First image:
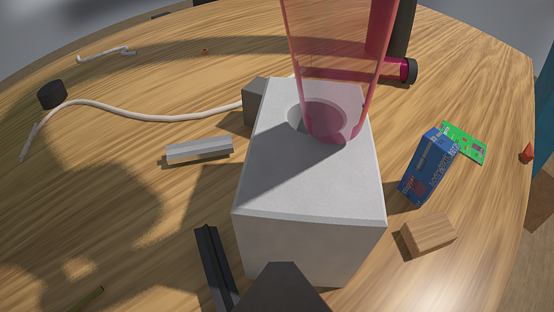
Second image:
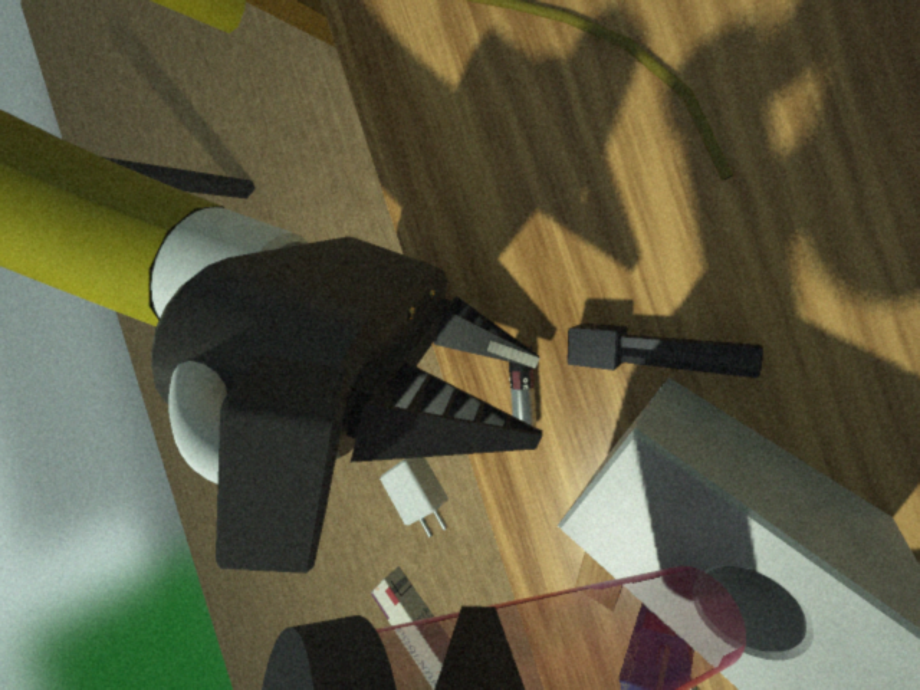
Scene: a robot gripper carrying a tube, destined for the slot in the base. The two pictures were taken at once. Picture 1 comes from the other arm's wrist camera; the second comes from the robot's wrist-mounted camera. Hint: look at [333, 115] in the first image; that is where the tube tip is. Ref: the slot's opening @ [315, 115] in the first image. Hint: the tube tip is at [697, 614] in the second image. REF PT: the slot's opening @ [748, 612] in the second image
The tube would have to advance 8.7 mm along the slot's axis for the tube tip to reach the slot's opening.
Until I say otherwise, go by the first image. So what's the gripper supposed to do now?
Tilt the tube's rear end 4 degrees right and 29 degrees to the far side, pivoting on its tip. Move the tube 8.2 mm left and 10.2 mm to the far side. Then push it straight in.
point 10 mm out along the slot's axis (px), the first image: [317, 98]
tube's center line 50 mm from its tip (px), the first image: [337, 41]
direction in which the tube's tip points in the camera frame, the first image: [0.18, 0.30, 0.94]
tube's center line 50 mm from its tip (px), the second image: [602, 648]
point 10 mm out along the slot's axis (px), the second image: [748, 636]
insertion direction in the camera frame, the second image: [0.58, -0.17, 0.79]
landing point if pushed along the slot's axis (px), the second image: [700, 595]
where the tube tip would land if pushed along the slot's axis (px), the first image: [330, 131]
